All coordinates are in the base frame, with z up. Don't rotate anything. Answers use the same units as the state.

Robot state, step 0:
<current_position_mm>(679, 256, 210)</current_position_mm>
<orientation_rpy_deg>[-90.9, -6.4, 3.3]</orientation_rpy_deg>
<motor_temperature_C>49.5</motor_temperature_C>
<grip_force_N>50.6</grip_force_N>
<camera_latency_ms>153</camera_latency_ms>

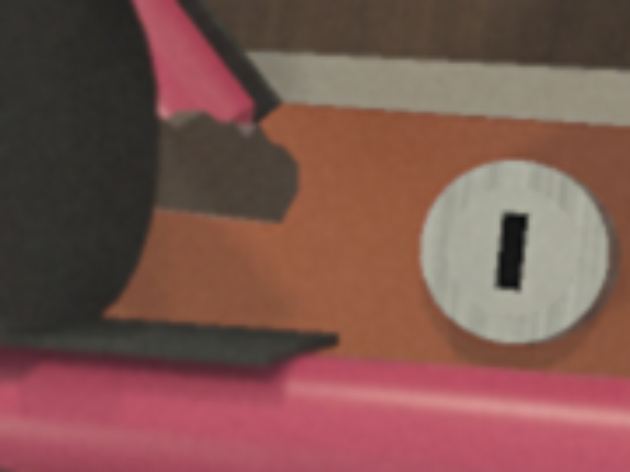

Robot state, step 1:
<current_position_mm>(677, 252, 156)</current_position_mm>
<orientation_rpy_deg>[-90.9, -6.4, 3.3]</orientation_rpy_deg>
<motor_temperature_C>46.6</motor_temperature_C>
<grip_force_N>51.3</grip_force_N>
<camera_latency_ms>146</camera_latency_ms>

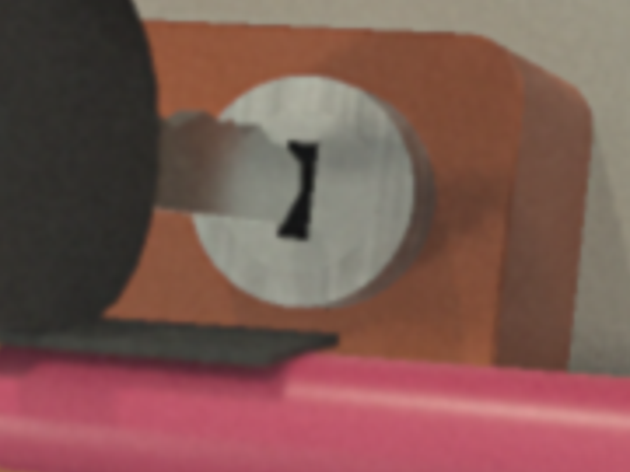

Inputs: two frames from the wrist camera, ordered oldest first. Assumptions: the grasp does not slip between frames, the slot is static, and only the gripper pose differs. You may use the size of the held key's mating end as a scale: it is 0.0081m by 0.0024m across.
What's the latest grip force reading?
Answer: 51.3 N

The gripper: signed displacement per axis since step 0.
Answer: (-2, -4, -54)

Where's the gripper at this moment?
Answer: (677, 252, 156)
